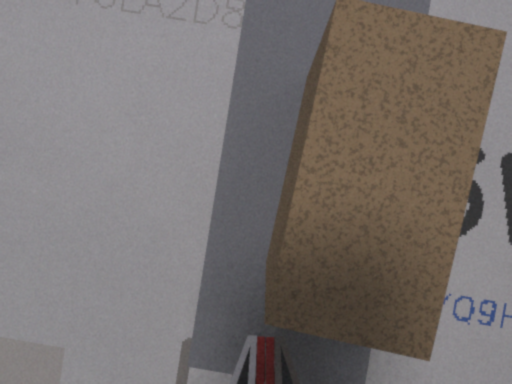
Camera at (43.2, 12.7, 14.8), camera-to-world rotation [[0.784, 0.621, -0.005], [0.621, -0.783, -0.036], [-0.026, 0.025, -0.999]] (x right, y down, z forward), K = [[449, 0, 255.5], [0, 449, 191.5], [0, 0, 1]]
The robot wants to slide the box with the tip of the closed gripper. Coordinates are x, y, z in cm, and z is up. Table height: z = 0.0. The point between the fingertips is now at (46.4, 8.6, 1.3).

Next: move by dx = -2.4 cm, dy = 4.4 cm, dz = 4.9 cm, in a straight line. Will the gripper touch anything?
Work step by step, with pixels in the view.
Path of the gripper's tip: (265, 352) to (308, 192)
Height above the table: 1.3 cm to 6.2 cm
After 2.5 cm, a finger hits the box at (297, 291).
Answer: Yes.
